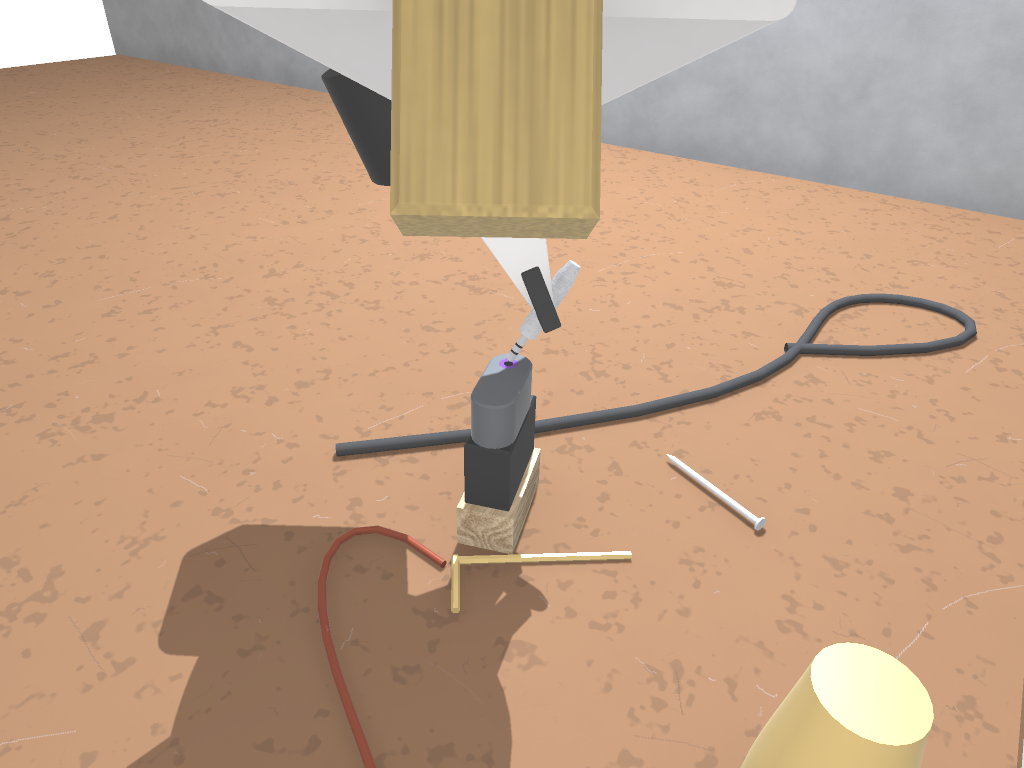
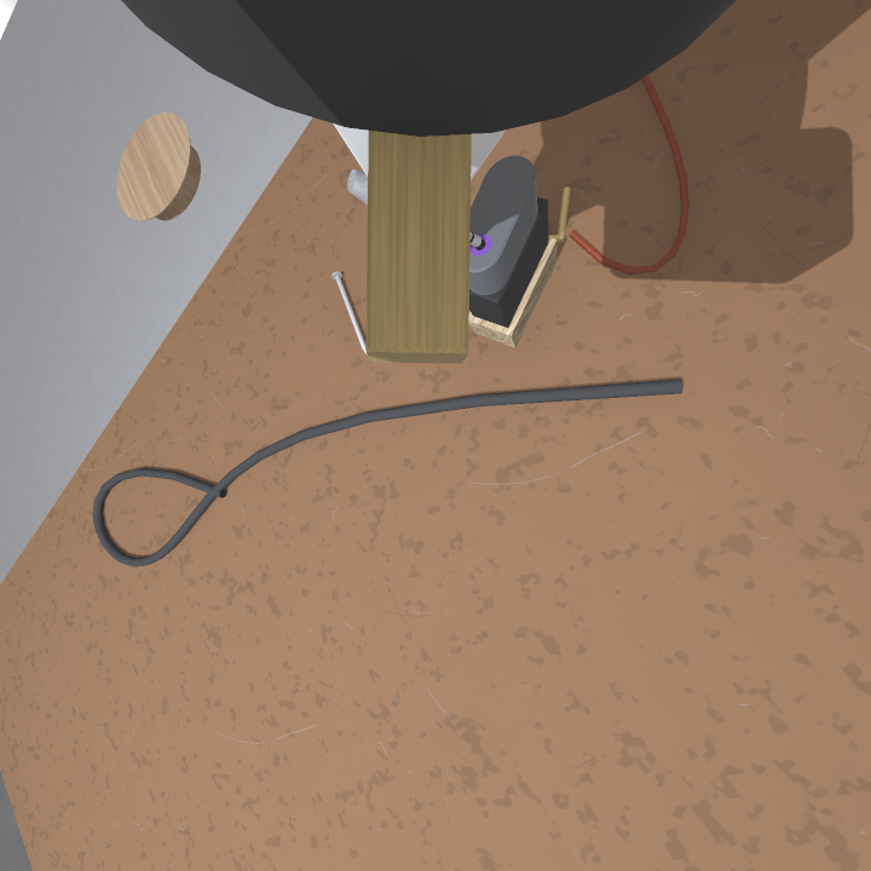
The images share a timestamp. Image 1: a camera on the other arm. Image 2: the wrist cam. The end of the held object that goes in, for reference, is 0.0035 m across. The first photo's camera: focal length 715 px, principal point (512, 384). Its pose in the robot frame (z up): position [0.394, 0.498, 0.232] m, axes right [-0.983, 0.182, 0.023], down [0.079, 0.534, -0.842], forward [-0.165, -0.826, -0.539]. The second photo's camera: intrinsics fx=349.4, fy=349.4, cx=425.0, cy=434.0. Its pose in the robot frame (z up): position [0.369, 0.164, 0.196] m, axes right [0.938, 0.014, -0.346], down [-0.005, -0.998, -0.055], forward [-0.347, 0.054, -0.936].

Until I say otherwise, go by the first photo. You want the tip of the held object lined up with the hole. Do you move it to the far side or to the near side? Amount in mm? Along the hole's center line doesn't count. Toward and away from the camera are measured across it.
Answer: 0.0 mm

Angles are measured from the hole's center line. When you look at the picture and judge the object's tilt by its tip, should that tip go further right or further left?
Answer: The tip should go further right.

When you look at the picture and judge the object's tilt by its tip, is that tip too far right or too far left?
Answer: The tip is too far left.

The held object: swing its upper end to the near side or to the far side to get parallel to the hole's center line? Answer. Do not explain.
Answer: near side

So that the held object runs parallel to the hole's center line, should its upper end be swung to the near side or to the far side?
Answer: near side
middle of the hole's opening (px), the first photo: (508, 363)
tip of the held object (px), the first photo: (508, 360)
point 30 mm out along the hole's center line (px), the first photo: (510, 300)
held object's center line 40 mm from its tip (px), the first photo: (561, 283)
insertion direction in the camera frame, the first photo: [-0.02, 0.84, 0.54]
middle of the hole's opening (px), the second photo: (480, 245)
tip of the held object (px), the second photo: (479, 242)
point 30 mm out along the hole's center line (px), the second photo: (459, 185)
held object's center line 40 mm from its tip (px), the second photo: (382, 195)
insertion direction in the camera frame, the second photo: [0.35, 0.06, 0.94]
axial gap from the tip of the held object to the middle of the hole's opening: 1.7 mm
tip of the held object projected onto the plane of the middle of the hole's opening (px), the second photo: (480, 244)
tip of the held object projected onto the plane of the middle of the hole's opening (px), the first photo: (508, 363)

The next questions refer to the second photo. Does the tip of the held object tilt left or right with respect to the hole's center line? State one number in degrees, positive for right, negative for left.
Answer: +31

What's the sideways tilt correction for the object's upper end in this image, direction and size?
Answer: Right, 31°
